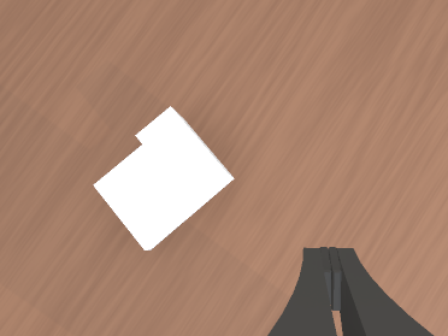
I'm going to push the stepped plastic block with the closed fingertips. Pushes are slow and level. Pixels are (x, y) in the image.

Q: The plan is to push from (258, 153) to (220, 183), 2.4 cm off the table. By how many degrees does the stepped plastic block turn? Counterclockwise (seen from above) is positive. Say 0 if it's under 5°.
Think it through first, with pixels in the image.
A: In the image, it goes mostly left.
The center of mass is at (172, 172). Projected to the push's height, it's at (168, 170).
The push's line passes below the center of mass.
Pushing left, below the center of mass, turns it clockwise.
Answer: -17
